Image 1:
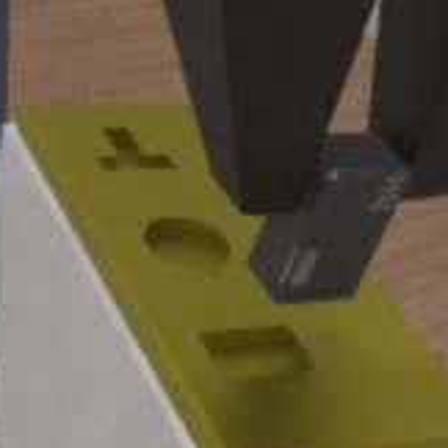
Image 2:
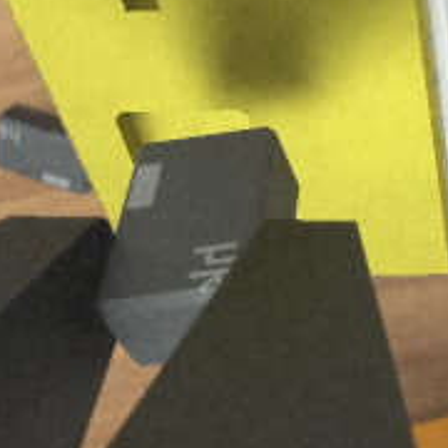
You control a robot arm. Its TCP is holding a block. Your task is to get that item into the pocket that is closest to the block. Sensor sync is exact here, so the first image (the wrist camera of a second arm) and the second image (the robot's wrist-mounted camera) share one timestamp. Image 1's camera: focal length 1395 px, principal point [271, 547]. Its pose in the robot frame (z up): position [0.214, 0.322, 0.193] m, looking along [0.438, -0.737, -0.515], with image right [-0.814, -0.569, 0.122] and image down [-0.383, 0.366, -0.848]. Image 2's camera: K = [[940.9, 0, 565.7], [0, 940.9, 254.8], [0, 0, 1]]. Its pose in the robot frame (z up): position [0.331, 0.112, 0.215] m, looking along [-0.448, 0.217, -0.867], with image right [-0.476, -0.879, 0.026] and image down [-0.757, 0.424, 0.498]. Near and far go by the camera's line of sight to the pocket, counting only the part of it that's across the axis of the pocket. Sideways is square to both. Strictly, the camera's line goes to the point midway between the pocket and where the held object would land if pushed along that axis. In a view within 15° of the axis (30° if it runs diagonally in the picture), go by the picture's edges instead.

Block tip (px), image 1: [298, 284]
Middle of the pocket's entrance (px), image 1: [257, 351]
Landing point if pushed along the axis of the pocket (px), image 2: [239, 117]
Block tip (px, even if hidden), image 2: [222, 163]
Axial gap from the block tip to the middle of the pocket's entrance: 8.0 mm
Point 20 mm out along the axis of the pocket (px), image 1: [291, 231]

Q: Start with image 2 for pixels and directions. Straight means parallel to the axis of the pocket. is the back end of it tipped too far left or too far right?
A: right

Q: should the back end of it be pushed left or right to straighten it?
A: left
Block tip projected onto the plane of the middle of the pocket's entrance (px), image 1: [284, 329]

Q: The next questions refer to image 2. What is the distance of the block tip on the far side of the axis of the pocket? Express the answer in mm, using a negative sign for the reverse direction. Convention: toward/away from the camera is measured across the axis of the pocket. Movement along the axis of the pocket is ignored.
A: -6.7
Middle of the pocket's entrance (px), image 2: [192, 148]

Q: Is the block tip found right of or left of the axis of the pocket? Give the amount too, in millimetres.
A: Right, 3.4 mm

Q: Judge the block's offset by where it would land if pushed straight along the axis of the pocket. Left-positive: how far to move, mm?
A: 3.4 mm
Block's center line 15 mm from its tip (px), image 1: [337, 197]
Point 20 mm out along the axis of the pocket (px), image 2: [141, 273]

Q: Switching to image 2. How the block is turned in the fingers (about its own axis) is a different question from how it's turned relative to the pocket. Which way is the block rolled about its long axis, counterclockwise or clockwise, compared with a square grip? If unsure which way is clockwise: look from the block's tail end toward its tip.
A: Counterclockwise
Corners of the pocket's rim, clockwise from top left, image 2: [111, 112], [246, 109], [267, 181], [141, 184]

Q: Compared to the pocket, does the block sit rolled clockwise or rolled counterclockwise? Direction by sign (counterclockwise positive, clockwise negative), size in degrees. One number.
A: 5

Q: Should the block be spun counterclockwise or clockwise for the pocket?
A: Clockwise
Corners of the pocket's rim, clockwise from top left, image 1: [196, 332], [287, 324], [318, 369], [224, 379]
